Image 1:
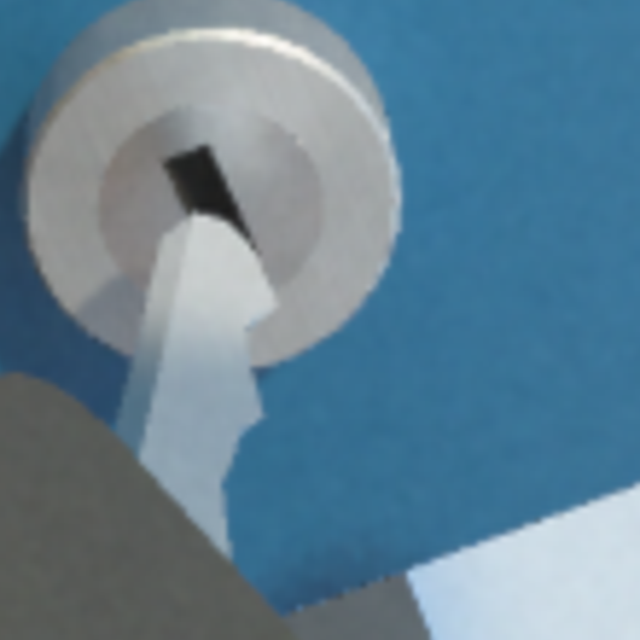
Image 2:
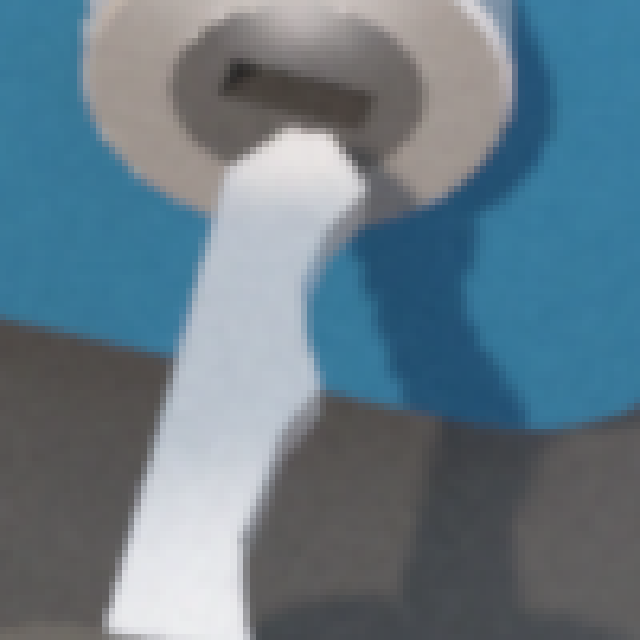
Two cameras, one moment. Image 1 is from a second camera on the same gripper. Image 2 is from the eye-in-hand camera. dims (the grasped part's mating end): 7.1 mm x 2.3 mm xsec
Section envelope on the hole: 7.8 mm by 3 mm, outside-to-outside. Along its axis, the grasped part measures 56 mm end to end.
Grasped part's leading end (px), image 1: (225, 249)
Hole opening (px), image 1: (210, 208)
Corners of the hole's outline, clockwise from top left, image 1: (160, 160), (209, 142), (260, 255), (212, 273)
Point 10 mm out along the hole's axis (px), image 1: (218, 301)
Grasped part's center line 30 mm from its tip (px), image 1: (171, 544)
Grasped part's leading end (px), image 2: (310, 149)
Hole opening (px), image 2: (297, 95)
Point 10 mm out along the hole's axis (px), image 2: (290, 245)
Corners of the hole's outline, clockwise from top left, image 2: (233, 57), (379, 94), (360, 132), (216, 95)
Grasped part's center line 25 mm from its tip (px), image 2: (209, 561)
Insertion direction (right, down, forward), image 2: [0.02, -0.84, 0.54]
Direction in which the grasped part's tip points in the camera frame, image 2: [0.17, -0.85, 0.50]
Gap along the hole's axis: 3.9 mm
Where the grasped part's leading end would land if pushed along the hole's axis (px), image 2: (312, 92)
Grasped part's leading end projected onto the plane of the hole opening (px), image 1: (222, 214)

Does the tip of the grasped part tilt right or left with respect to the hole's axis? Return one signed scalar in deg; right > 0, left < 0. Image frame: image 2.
9

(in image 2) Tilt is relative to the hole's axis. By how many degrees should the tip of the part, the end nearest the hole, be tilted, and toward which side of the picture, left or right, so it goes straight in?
9° to the left

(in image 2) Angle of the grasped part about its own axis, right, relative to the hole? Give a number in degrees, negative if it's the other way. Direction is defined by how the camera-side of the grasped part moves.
-19

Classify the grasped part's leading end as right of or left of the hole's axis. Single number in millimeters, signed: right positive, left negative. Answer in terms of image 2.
0.8

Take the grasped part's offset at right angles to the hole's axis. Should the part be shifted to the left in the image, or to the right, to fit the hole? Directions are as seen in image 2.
It should be shifted to the left.

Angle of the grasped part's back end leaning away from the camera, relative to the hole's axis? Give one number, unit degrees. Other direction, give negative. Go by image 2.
2

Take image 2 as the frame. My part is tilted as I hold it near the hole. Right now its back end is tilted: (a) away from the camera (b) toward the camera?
a
